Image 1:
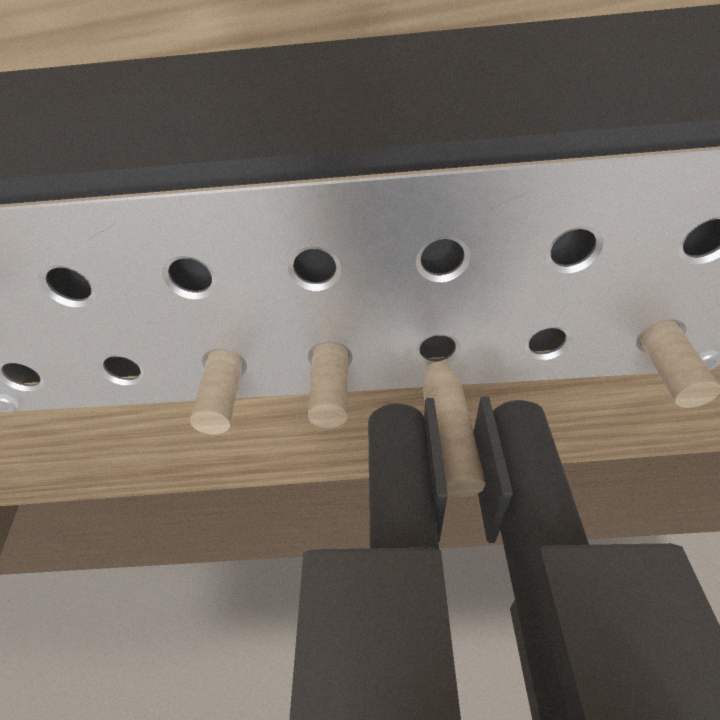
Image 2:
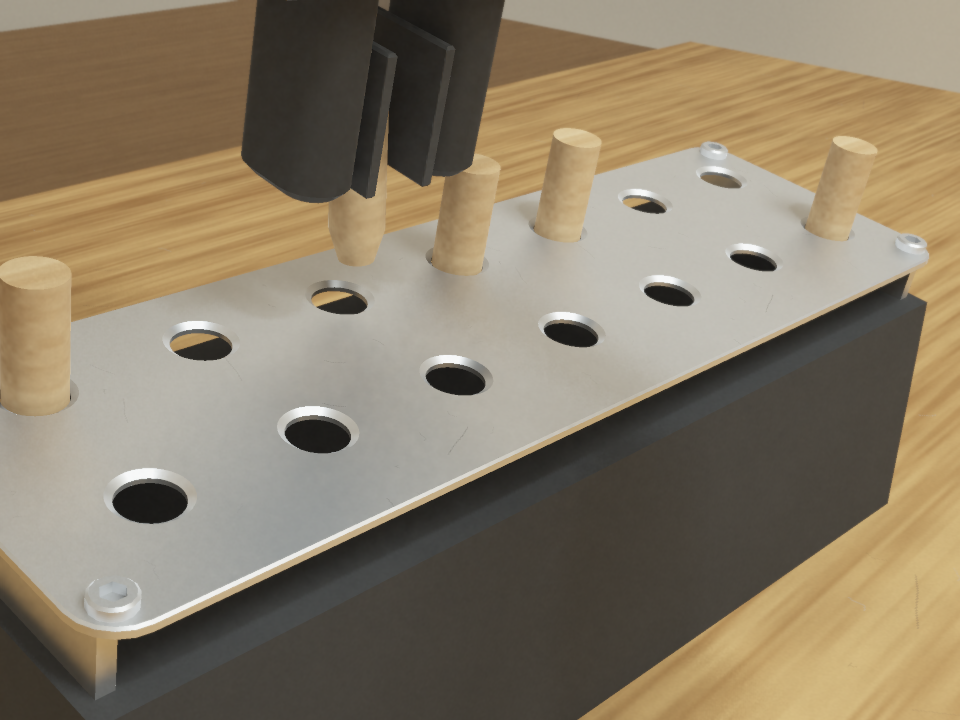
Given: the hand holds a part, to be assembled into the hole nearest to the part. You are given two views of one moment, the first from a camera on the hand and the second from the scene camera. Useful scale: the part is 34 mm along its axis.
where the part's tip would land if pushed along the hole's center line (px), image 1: (434, 346)
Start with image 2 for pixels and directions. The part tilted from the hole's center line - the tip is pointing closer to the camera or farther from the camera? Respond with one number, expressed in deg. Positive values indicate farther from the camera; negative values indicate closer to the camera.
-2
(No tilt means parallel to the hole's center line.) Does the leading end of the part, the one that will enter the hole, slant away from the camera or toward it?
toward
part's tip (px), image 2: (356, 258)
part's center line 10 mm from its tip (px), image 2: (357, 206)
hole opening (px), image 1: (438, 350)
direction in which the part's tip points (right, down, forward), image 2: [-0.06, 0.87, 0.49]
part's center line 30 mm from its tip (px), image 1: (460, 473)
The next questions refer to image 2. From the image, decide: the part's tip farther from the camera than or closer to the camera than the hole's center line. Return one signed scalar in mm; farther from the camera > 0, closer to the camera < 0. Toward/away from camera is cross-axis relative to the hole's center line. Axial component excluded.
-0.5
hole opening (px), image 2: (340, 297)
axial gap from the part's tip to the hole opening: 8.4 mm
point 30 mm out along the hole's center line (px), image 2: (359, 143)
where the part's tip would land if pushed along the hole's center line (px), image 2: (350, 299)
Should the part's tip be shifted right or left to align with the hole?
left
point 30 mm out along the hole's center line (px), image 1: (453, 440)
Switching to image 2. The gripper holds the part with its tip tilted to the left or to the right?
The tip is tilted to the right.
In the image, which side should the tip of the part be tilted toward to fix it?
Left
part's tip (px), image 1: (438, 369)
